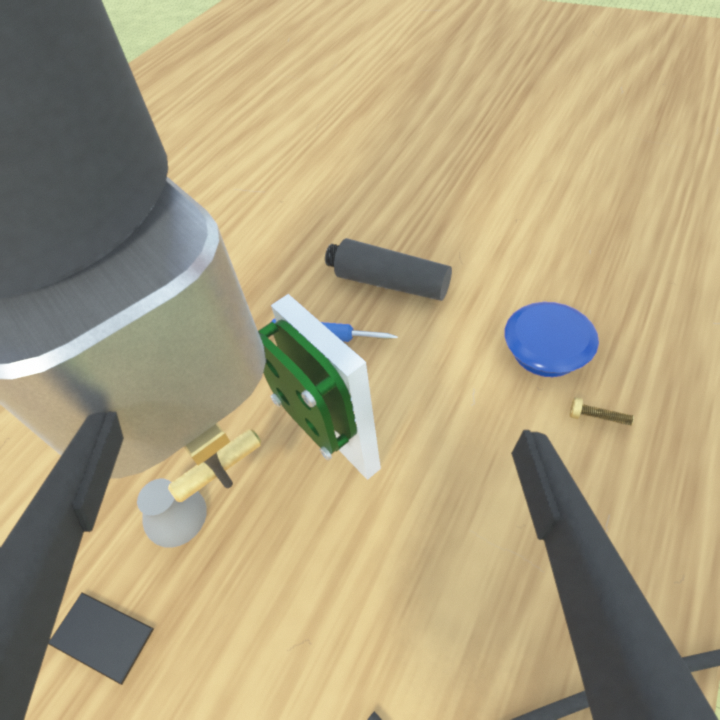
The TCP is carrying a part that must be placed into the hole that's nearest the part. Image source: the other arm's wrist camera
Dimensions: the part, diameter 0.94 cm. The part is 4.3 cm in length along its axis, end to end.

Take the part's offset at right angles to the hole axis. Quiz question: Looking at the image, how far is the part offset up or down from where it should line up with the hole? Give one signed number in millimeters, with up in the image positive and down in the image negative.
-7 mm
